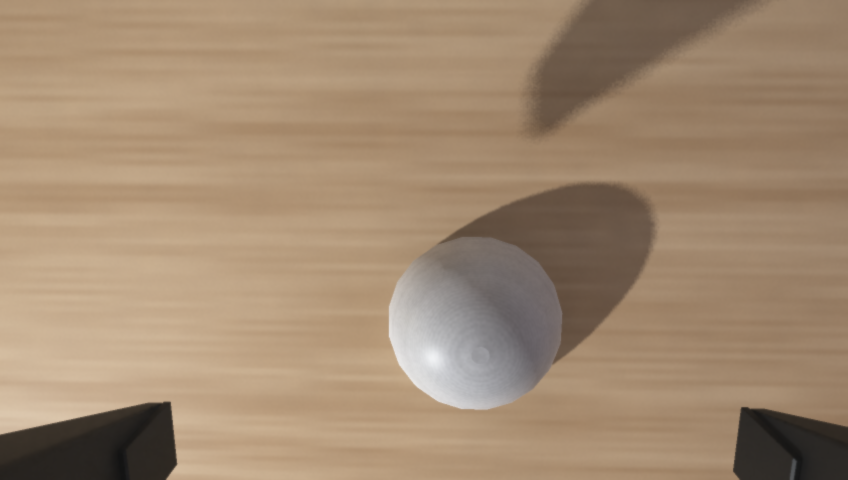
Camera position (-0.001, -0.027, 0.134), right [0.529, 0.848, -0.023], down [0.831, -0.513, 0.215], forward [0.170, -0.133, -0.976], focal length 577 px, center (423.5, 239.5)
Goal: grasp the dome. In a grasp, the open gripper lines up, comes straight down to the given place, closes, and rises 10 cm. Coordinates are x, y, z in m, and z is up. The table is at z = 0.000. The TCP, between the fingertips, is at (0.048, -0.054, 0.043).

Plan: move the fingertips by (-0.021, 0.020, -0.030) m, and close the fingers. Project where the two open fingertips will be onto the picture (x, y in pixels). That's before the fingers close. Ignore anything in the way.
(252, 240) and (709, 241)

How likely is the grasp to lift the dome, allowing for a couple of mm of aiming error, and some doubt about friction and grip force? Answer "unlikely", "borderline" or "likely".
unlikely
